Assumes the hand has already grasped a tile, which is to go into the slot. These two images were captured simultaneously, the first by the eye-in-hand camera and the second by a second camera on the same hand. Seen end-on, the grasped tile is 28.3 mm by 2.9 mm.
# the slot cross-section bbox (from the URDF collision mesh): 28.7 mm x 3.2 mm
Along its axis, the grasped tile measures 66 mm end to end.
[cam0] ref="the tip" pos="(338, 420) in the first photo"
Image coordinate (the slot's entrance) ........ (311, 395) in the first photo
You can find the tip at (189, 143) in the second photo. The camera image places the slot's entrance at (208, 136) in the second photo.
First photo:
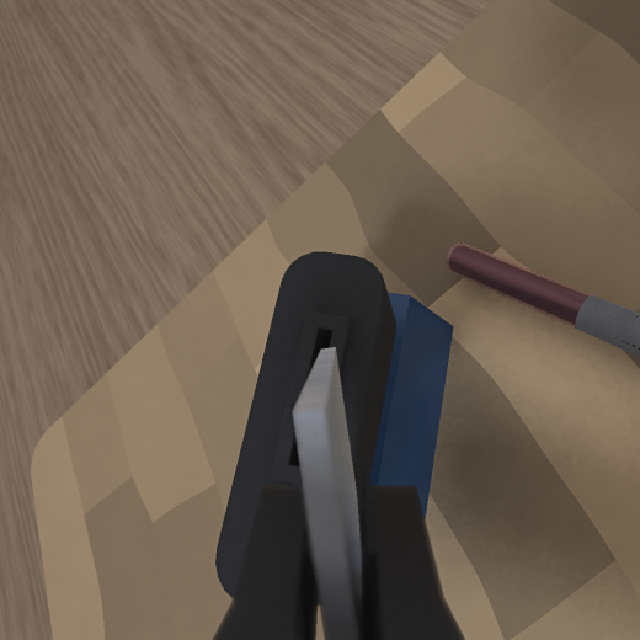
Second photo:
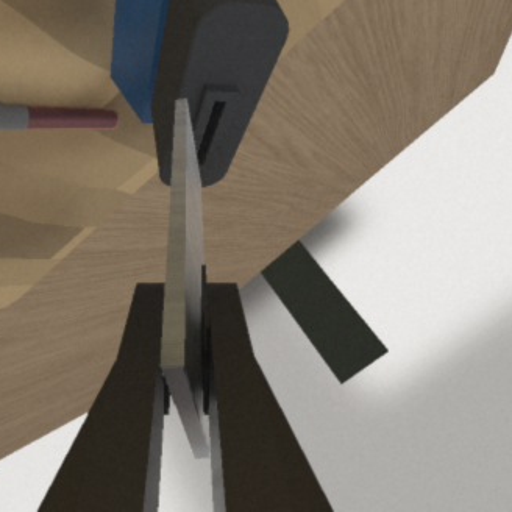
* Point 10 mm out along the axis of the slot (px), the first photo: (300, 388)
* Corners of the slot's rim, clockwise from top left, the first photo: (318, 327), (332, 330), (303, 467), (288, 464)
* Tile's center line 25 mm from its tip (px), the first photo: (337, 453)
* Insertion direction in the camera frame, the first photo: [0.15, 0.33, 0.93]
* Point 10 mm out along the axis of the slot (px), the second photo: (215, 162)
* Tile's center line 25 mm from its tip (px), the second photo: (189, 206)
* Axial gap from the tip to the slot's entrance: 7 mm
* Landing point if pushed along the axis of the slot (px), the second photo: (185, 125)
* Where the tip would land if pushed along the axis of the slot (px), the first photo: (344, 423)

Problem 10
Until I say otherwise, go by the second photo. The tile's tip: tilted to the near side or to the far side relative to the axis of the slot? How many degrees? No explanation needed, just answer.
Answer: 17 degrees to the far side

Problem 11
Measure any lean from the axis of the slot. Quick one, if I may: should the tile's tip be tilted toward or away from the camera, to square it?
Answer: Toward

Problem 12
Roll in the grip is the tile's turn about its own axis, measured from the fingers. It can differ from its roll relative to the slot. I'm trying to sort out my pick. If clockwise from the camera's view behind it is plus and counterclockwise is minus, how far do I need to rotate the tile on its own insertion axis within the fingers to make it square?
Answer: 8°

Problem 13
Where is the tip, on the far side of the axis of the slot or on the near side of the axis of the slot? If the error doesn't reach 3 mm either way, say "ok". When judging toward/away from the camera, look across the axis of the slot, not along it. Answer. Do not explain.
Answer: Near side

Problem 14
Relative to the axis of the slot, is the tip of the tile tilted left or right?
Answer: Right

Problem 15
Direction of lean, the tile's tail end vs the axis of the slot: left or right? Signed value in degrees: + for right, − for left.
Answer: -6

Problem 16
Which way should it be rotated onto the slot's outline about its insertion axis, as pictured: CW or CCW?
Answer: CW

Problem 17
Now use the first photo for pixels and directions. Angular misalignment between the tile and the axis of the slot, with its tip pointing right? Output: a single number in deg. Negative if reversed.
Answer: -8
